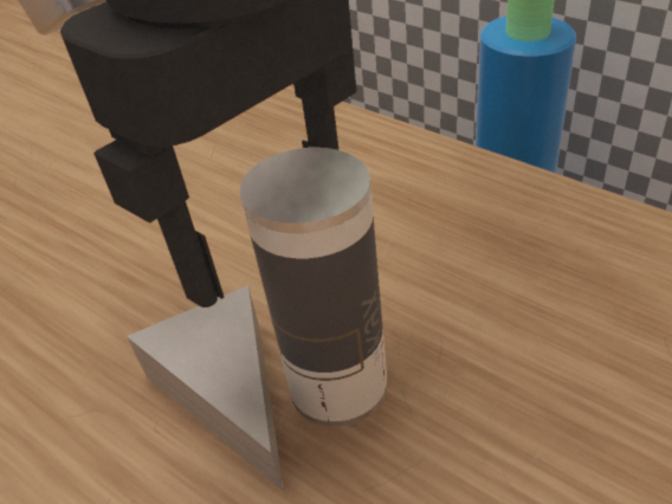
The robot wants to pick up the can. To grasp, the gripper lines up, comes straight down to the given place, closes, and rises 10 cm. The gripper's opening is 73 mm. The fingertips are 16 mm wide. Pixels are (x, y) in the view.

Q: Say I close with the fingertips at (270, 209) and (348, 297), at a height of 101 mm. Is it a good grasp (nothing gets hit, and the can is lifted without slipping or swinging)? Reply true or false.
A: true
